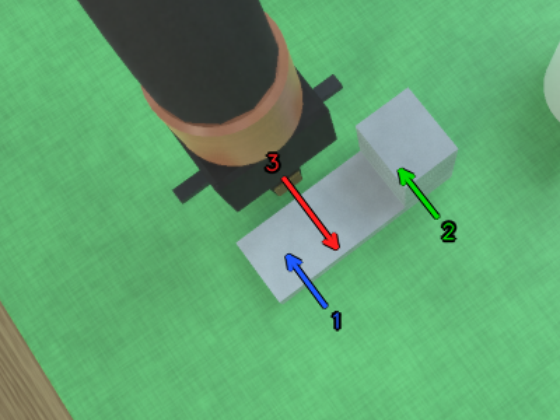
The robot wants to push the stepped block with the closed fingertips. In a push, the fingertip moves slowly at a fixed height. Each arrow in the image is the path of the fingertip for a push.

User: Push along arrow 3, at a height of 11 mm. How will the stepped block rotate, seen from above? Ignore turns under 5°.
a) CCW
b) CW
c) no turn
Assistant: a

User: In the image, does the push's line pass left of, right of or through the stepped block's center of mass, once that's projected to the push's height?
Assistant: Left of it

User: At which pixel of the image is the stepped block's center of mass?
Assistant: (376, 179)

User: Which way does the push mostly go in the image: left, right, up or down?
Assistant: down

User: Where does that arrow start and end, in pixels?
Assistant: From (284, 178) to (336, 247)
